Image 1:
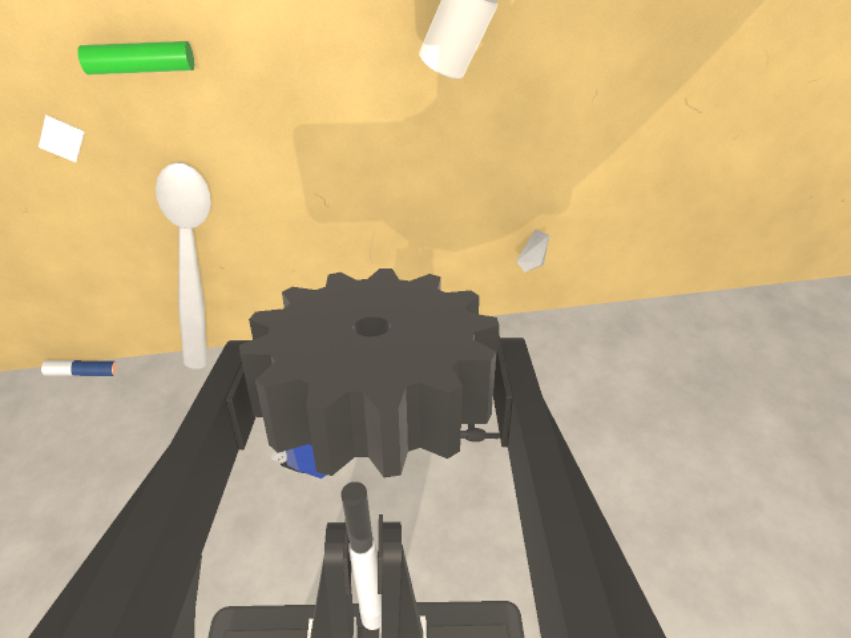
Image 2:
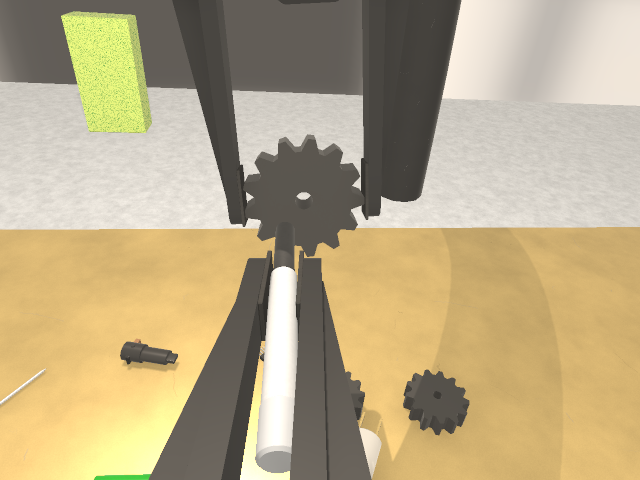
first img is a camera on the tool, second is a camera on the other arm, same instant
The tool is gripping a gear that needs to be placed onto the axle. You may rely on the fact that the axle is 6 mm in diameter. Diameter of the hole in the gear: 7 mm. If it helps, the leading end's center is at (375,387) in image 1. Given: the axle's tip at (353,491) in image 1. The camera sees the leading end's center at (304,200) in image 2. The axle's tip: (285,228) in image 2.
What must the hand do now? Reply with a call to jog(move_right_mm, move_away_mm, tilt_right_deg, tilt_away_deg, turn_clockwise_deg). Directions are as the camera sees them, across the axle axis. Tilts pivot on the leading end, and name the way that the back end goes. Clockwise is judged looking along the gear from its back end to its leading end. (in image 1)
jog(-7.3, -4.3, -1, -11, 0)
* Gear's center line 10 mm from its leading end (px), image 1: (373,346)
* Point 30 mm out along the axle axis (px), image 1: (341,411)
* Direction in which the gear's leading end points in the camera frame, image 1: [0.01, 0.85, 0.53]
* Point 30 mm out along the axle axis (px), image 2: (286,189)
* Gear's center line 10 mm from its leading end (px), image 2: (303,194)
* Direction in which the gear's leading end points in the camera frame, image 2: [0.06, 0.35, -0.93]
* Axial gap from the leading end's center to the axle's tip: 30.8 mm
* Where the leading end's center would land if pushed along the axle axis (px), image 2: (306,241)
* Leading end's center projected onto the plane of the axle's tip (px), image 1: (382,470)
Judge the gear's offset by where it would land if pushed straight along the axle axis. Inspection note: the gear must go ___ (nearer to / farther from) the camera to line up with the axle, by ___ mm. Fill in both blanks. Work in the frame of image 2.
Nearer to, 5.1 mm
